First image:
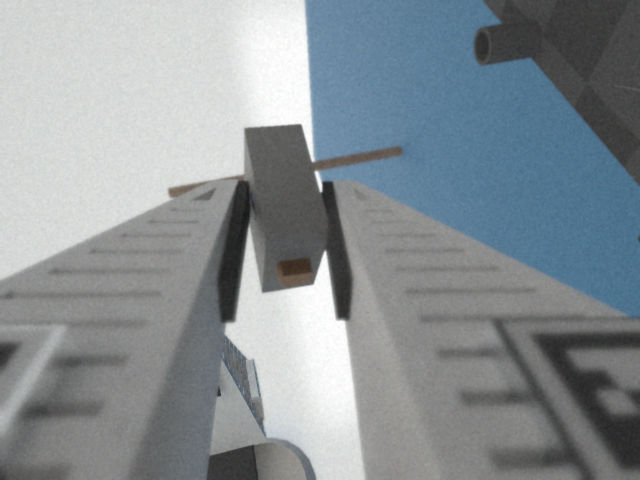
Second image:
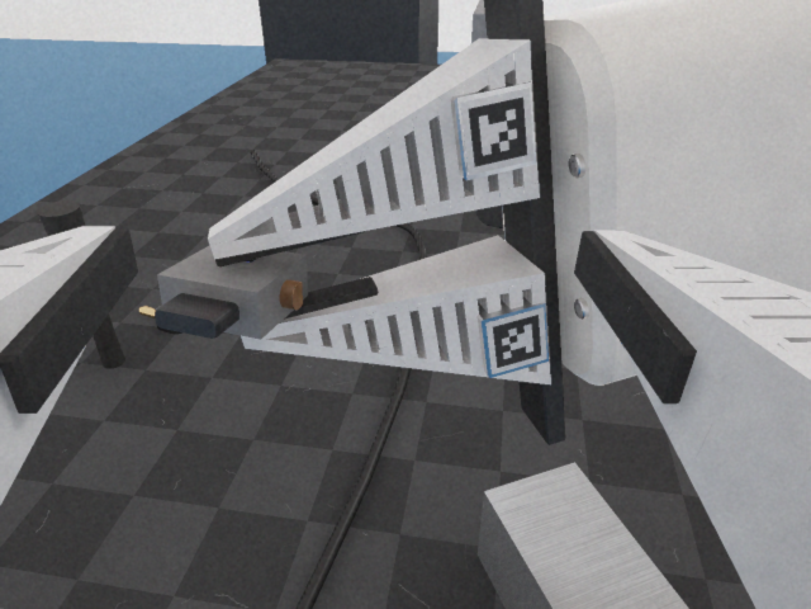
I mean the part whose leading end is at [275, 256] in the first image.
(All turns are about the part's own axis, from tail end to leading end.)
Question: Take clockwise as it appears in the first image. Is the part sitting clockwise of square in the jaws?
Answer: no
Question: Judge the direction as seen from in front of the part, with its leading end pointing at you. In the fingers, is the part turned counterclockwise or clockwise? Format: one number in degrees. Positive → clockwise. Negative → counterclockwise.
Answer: 11
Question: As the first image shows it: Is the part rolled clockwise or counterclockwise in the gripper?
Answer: counterclockwise
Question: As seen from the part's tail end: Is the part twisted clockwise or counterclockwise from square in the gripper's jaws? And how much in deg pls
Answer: 11° counterclockwise
